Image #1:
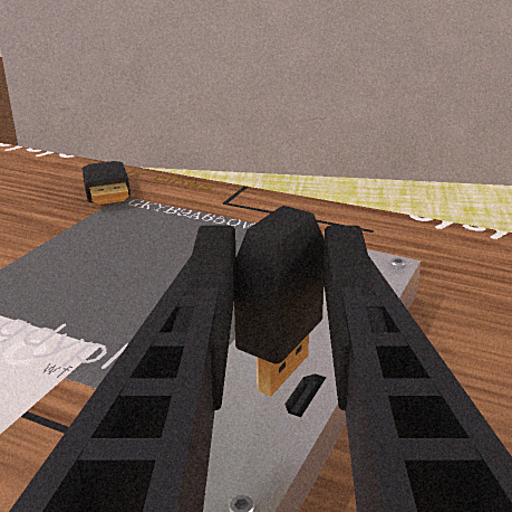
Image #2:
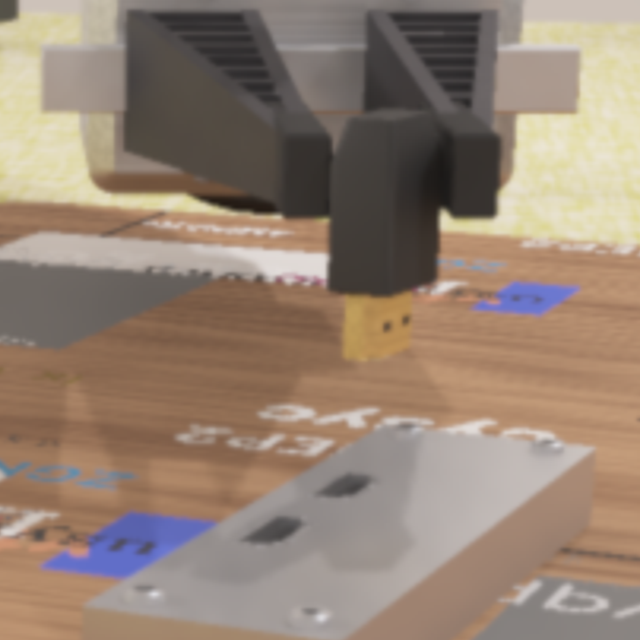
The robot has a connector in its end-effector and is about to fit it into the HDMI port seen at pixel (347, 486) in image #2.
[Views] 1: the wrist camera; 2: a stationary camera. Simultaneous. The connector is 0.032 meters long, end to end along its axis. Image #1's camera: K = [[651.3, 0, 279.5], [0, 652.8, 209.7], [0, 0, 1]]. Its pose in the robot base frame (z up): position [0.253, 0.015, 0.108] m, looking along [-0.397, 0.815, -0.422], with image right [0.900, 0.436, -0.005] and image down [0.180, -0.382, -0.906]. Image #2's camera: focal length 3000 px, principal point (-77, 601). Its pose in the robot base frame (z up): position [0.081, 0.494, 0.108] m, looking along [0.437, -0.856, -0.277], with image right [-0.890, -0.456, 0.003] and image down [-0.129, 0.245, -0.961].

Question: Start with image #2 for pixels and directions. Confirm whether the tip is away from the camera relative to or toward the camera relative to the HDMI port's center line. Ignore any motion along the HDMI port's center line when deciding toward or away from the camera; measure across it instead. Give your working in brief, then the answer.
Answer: Image #2: tip at (380, 352), HDMI port at (347, 486)
Image #1: tip at (280, 372), HDMI port at (304, 393)
Let g be the gap along the axis, d the offset away from image #2's camera, and s the offset to the right in image #2
s ≈ 3.6 mm
In image #2 it looks 18.4 mm out along the axis: 0.97 g + 0.24 d = 18.4
In image #1 it looks 3.8 mm out along the axis: 0.76 g - 0.65 d + 0.05 s = 3.8
Solving: g = 15.8 mm, d = 12.9 mm
So: Away
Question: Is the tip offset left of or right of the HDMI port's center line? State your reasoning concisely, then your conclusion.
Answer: Tip at (380, 352), HDMI port at (347, 486)
Gap along the axis ≈ 15.8 mm
Pushed straight in, it lands at (375, 465)
Its miss has a component of 26.7 px right
Scale that way ≈ 7.41 px/mm
Offset = 26.7 / 7.41 = 3.6 mm
So: Right
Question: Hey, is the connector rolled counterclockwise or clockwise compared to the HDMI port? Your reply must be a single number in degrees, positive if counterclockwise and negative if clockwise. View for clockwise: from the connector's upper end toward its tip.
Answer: -6
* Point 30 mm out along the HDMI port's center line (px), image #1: (305, 275)
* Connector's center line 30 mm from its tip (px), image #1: (280, 234)
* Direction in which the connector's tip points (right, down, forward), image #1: [0.00, 0.90, 0.43]
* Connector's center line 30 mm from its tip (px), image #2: (388, 132)
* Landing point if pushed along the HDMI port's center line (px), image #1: (280, 434)
